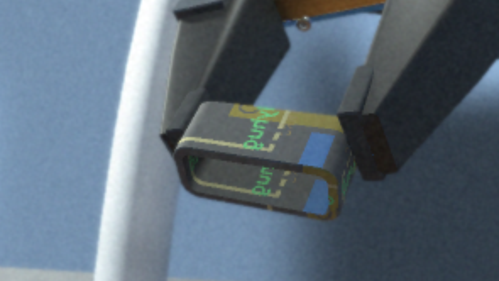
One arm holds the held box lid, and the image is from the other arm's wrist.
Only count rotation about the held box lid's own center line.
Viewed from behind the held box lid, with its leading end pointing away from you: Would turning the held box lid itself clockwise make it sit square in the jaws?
yes
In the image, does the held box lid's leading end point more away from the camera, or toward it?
toward
